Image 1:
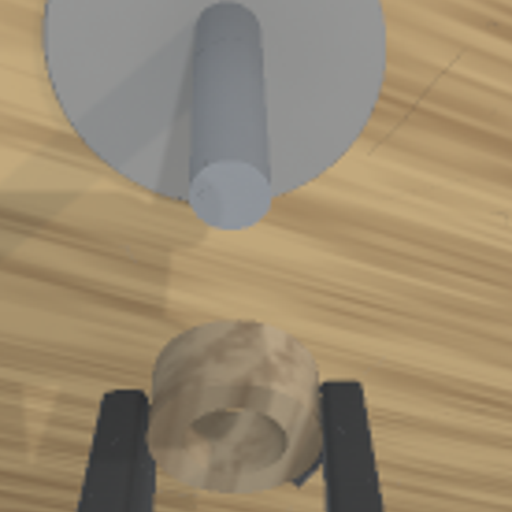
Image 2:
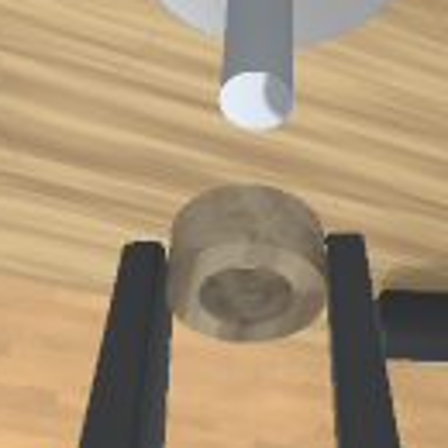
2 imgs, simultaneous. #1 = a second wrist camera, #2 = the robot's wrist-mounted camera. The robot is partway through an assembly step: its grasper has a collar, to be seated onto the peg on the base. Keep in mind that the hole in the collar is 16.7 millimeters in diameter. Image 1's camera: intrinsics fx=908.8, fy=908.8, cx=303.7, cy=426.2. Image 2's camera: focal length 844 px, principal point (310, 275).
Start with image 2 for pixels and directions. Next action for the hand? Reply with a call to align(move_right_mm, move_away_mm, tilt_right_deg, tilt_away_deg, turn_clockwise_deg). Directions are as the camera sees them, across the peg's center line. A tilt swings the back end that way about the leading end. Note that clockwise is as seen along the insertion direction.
align(0.7, 5.0, -1, 1, 0)
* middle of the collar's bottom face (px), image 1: (236, 378)
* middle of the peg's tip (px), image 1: (230, 196)
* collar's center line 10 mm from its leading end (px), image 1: (235, 424)
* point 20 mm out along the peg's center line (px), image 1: (231, 262)
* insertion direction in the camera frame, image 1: [-0.06, -0.76, 0.65]
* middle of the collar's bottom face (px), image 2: (247, 237)
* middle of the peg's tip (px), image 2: (256, 101)
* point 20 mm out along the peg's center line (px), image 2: (253, 164)
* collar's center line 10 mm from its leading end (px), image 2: (247, 279)
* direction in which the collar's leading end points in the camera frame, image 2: [-0.04, -0.77, 0.64]
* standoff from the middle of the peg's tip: 44.6 mm
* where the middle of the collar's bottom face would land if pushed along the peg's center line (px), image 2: (253, 83)
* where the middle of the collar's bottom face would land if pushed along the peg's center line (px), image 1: (233, 217)
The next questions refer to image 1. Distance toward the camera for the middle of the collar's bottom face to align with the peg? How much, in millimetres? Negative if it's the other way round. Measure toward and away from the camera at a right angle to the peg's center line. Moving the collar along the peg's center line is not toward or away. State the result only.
5.0
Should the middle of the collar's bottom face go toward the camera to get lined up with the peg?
yes
